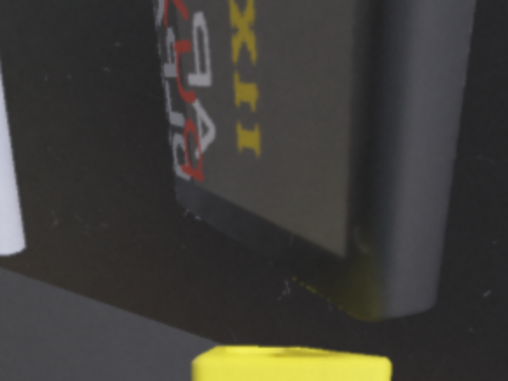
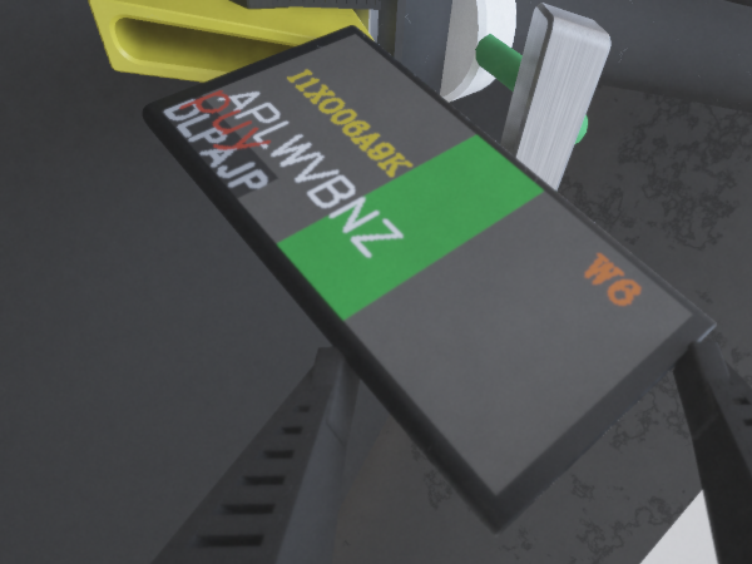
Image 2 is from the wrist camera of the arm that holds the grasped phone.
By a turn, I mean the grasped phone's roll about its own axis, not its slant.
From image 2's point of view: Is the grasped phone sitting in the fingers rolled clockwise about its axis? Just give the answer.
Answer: yes
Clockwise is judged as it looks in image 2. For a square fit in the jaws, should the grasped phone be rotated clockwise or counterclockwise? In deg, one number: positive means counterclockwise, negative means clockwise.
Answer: 5
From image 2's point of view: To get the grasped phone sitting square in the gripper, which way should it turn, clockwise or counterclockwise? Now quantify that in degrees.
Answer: 5° counterclockwise
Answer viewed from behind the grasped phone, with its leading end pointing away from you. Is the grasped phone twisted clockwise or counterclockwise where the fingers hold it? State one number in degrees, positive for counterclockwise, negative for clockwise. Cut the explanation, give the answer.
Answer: -5
